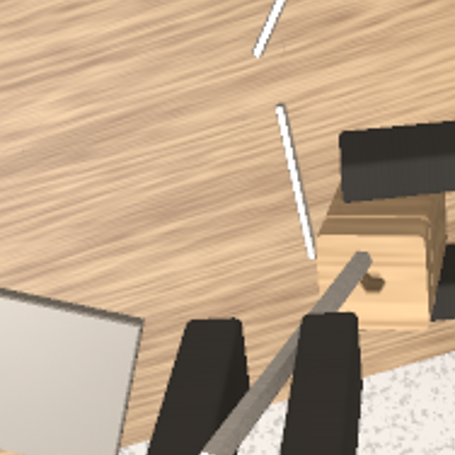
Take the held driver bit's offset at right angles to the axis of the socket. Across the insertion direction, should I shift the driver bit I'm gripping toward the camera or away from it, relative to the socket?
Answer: I should shift it away from the camera.

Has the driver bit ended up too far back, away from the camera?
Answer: No

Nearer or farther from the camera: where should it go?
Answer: farther

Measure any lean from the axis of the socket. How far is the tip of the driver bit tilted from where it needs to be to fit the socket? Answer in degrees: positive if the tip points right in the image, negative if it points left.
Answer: +10.1°

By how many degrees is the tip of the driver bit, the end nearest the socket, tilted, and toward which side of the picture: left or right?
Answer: 10.1° to the right

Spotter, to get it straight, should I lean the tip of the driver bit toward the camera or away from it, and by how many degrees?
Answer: Toward the camera, 4.0°

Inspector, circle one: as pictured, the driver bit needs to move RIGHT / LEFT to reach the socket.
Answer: Right

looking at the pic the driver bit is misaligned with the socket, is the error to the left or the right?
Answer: to the left

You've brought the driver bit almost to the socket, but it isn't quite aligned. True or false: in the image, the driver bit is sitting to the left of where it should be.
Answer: True
